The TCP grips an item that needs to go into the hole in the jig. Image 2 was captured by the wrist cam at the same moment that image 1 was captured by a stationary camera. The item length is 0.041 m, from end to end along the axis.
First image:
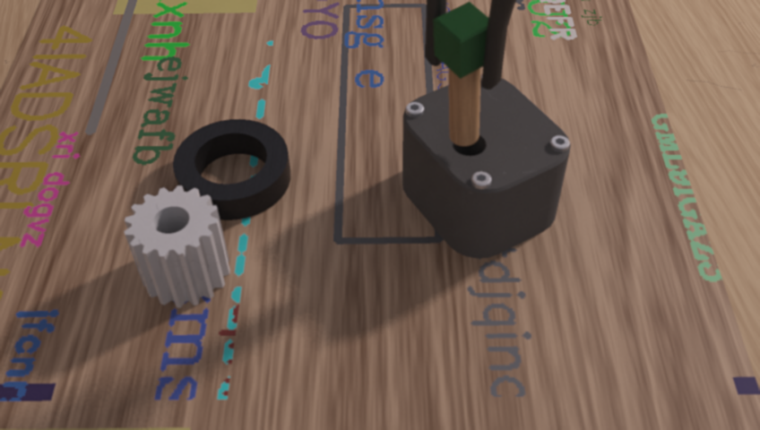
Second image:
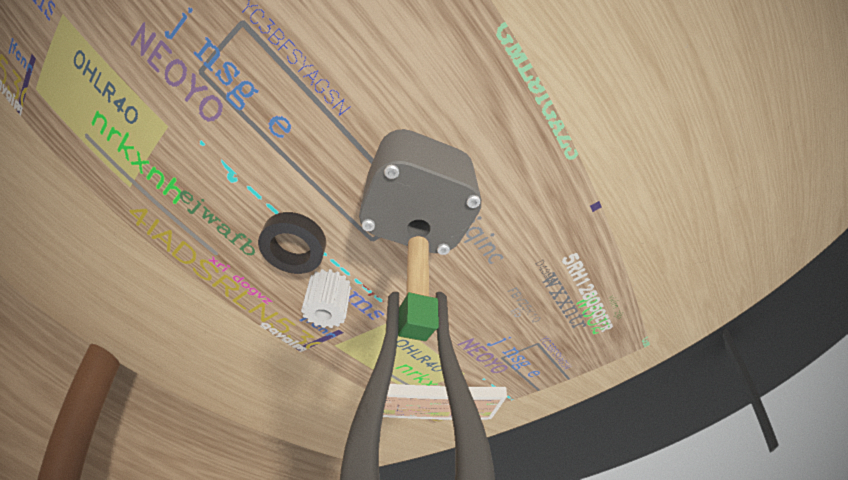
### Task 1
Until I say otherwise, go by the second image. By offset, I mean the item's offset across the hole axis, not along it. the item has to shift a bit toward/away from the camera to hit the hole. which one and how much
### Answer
toward, 3.0 mm
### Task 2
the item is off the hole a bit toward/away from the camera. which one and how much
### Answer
away, 3.0 mm
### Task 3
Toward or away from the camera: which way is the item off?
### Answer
Away from the camera
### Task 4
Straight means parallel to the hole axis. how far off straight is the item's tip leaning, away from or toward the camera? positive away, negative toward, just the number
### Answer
-6°
